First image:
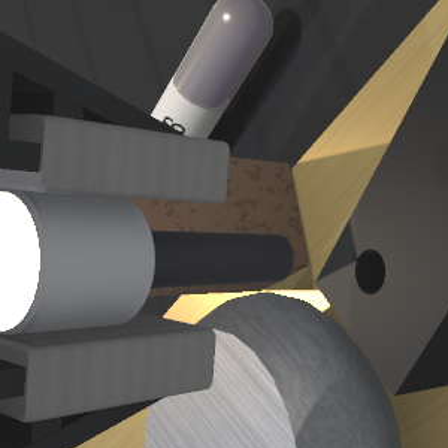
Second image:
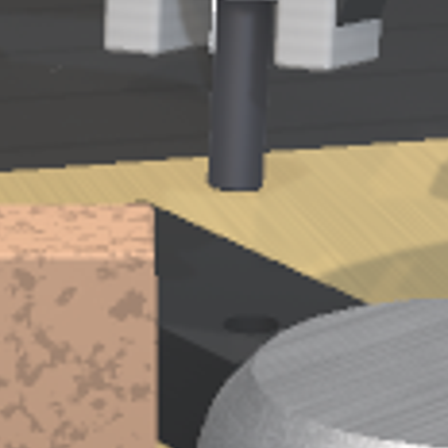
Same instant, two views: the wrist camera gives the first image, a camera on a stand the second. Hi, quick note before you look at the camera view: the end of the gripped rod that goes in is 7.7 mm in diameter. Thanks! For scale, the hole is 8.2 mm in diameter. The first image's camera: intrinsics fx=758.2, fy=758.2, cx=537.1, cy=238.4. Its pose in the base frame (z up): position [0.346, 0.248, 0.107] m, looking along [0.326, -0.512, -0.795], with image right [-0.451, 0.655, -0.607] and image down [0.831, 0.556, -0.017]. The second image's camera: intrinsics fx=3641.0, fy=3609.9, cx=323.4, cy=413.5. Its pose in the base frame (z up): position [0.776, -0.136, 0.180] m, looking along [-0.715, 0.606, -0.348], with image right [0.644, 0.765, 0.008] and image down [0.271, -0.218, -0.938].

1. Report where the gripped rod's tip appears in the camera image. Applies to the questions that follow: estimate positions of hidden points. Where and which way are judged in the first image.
[278, 258]
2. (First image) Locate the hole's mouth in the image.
[370, 271]
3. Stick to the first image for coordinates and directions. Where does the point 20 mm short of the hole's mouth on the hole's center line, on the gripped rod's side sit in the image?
[271, 274]
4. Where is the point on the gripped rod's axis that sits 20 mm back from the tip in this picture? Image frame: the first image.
[163, 259]
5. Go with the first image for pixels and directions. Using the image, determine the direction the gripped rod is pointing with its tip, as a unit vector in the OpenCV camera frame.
[0.48, 0.01, 0.88]
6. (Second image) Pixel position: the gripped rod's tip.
[234, 188]
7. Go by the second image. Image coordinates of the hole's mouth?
[251, 324]
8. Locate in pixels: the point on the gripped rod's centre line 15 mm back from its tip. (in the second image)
[240, 79]
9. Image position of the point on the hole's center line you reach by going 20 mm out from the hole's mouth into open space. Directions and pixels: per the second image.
[251, 185]
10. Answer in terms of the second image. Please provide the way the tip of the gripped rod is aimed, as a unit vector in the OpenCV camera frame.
[-0.05, 0.98, 0.20]
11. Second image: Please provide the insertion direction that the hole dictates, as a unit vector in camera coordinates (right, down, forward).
[-0.01, 0.94, 0.35]
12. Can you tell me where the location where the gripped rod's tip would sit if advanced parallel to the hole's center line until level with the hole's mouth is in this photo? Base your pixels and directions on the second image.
[235, 321]
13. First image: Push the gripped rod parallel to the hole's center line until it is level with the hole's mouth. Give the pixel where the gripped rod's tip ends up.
[372, 257]
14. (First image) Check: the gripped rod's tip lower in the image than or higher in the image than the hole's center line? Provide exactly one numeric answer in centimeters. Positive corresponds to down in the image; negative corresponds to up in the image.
-0.3
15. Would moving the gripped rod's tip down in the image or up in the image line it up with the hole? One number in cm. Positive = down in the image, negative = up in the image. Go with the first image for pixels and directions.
0.3
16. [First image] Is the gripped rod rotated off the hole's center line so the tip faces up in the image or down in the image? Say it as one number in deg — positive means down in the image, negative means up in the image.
0
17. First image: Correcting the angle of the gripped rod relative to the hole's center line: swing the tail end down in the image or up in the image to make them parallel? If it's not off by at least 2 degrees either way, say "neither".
neither
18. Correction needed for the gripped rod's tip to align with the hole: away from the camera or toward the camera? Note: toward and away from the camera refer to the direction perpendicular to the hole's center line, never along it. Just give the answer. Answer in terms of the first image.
away
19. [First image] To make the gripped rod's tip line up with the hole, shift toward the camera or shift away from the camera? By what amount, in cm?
away, 0.1 cm
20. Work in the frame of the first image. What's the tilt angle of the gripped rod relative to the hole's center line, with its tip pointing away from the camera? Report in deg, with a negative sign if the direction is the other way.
9
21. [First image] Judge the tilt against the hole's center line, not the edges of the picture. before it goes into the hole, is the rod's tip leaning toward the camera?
no
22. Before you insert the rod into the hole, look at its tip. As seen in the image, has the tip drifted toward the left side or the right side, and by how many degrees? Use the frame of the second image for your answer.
The left side, 3 degrees
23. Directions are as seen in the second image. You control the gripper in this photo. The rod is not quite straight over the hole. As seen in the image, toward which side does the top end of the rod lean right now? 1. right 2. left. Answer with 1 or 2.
1
